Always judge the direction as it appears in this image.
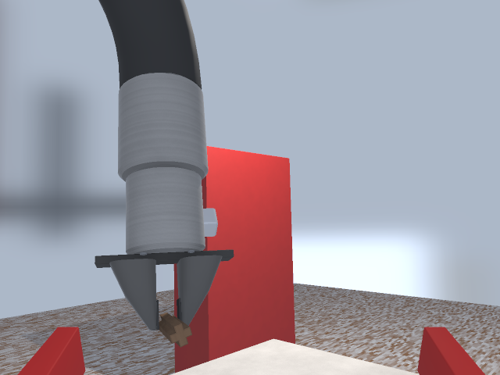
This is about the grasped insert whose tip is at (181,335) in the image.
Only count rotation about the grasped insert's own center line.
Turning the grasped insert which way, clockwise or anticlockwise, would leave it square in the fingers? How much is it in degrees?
clockwise, 17°
